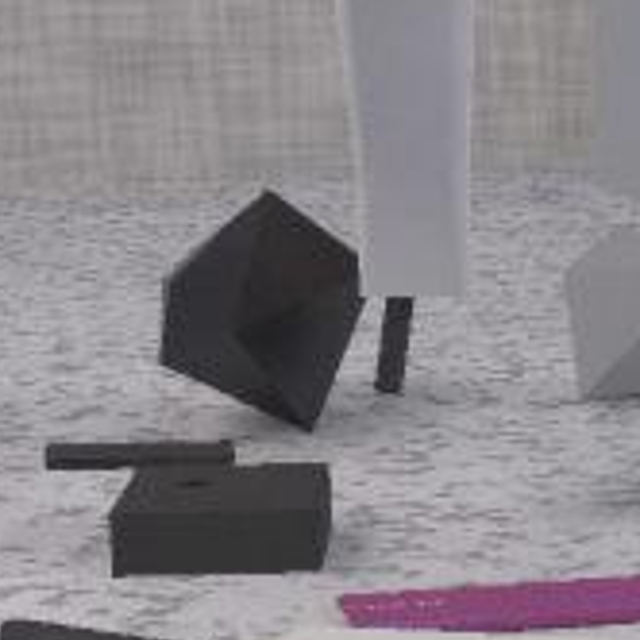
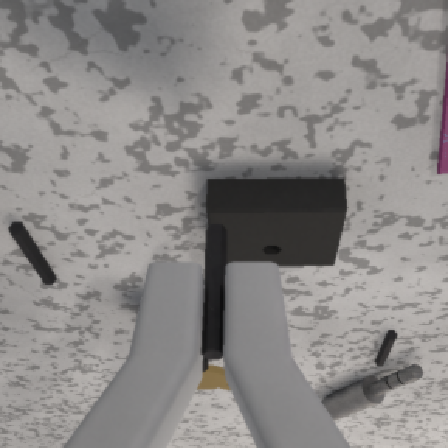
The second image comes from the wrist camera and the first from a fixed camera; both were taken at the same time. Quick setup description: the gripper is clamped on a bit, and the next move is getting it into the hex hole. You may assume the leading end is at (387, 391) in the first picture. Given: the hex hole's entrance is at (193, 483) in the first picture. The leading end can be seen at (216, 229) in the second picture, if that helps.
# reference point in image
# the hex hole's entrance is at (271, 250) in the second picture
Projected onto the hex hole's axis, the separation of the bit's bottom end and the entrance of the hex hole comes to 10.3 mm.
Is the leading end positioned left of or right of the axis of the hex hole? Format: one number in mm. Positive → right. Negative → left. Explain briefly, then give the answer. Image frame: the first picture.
Leading end at (387, 391), hex hole at (193, 483)
Gap along the axis ≈ 10.3 mm
Pushed straight in, it lands at (390, 463)
Its miss has a component of 198.2 px right
Scale that way ≈ 7.16 px/mm
Offset = 198.2 / 7.16 = 27.7 mm
=> 27.7

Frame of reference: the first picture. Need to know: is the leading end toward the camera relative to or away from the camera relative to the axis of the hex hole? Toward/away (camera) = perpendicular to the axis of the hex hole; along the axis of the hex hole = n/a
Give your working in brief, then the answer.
The first picture: leading end at (387, 391), hex hole at (193, 483)
The second picture: leading end at (216, 229), hex hole at (271, 250)
Let g be the gap along the axis, d the offset away from the first picture's camera, and s the offset to the right in the first picture
s ≈ 27.7 mm
In the first picture it looks 11.8 mm out along the axis: 0.98 g + 0.17 d - 0.01 s = 11.8
In the second picture it looks -11.6 mm across the axis (right is positive): -1.0 d - 0.04 s = -11.6
Solving: g = 10.5 mm, d = 10.5 mm
=> away

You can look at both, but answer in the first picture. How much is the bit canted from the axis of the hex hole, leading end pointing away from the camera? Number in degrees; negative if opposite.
2

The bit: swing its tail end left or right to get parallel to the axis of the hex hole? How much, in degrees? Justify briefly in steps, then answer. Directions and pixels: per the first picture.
Leading end at (387, 391)
10 mm back along its center line: (397, 321)
If it were straight, that would be at (385, 320)
The difference has a component of 11.6 px right
At about 7.13 px/mm, that's 11.6 / 7.13 = 1.6 mm
Its tail end leans asin(1.6 / 10) = 9° that way, so its leading end points left
=> 9 deg left

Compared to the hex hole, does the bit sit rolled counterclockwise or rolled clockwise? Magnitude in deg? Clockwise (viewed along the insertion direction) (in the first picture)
1 deg clockwise
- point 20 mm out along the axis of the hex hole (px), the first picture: (184, 338)
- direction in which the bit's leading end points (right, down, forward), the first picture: [-0.15, 0.94, 0.30]
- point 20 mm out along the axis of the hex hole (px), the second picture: (273, 322)
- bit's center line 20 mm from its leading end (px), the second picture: (214, 308)
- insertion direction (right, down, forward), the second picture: [0.00, -0.87, 0.50]
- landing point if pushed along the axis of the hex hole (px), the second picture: (217, 189)

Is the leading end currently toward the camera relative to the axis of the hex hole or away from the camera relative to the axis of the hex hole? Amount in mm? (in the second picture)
26.7 mm toward

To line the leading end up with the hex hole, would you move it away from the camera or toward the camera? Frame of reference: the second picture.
away
